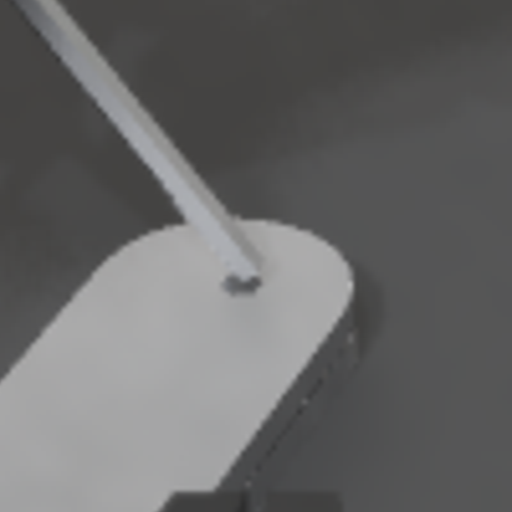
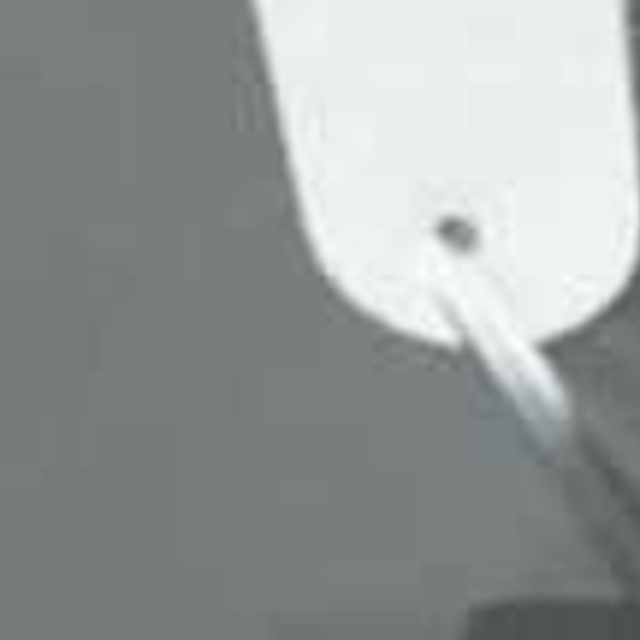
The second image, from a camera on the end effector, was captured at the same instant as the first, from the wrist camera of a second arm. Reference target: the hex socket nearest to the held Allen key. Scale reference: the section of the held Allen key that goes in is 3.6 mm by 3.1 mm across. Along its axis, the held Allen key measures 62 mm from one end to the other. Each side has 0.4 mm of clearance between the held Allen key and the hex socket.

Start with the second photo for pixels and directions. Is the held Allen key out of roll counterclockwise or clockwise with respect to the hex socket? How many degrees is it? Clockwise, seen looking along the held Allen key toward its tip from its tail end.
Hard to tell from this view: probably between 25 deg clockwise and 14 deg counterclockwise. A closer look or another angle would help.
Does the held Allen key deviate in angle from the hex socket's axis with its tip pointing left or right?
left
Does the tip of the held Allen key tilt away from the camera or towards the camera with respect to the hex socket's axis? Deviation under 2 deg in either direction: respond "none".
away
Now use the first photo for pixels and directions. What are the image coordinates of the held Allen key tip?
[251, 270]
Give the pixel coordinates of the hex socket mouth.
[241, 284]
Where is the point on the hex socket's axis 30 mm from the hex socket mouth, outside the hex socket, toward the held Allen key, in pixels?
[219, 21]
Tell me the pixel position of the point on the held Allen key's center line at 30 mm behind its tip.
[73, 51]
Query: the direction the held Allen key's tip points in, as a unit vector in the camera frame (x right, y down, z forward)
[0.52, 0.69, 0.51]
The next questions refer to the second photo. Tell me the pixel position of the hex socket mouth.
[456, 237]
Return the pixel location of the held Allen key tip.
[434, 253]
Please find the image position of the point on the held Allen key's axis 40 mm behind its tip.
[627, 537]
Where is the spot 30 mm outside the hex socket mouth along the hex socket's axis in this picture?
[376, 553]
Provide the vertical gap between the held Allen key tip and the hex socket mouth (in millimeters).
2.0 mm
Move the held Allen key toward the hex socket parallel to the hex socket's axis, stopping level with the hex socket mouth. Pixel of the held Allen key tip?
[439, 235]
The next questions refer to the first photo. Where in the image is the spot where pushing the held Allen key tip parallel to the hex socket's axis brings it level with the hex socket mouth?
[252, 287]
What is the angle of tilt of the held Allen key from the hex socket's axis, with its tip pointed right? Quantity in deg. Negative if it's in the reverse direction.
30
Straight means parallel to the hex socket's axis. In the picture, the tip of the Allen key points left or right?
right
